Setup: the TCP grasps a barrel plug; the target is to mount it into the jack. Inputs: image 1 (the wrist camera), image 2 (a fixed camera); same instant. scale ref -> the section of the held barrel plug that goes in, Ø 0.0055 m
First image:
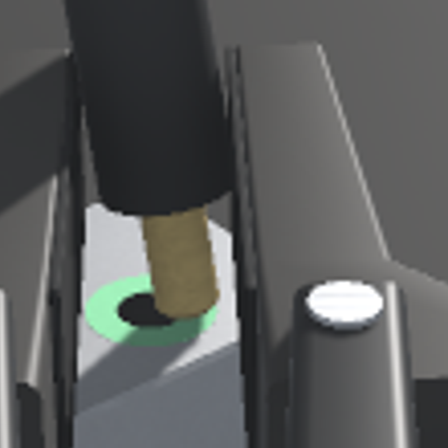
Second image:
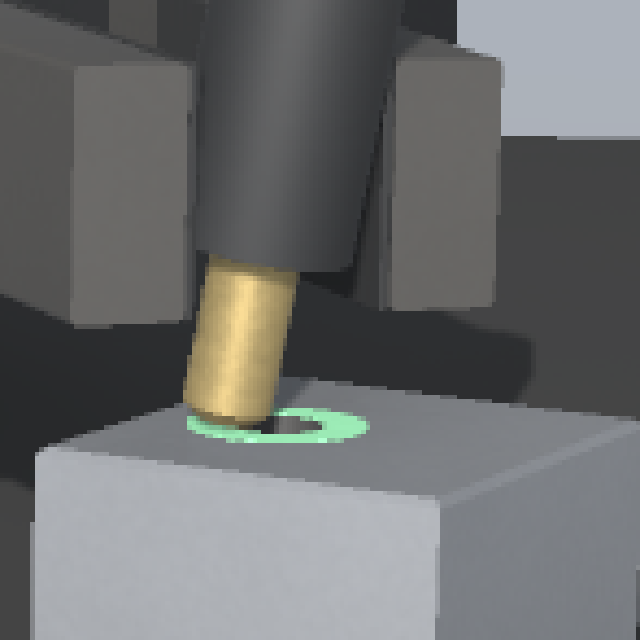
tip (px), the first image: x=189, y=309
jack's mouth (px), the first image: x=150, y=310
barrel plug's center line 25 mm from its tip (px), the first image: x=140, y=28
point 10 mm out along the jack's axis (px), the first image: x=147, y=204
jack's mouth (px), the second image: x=277, y=425
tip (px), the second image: x=224, y=418
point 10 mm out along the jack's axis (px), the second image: x=281, y=264
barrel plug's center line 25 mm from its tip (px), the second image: x=301, y=21
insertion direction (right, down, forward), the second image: [-0.05, 0.98, 0.18]
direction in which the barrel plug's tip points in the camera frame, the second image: [-0.22, 0.95, 0.20]
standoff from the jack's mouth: 0.5 mm
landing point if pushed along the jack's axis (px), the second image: x=224, y=425
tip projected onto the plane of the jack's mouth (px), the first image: x=189, y=314
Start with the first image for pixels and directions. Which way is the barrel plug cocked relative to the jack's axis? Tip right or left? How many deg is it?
right, 8°
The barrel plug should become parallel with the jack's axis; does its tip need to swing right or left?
left
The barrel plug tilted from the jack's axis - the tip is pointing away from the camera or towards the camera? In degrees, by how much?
towards, 6°
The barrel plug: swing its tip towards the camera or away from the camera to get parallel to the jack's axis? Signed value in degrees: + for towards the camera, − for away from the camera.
-6
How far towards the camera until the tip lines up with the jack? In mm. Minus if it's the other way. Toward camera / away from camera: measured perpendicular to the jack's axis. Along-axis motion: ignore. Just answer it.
-0.8
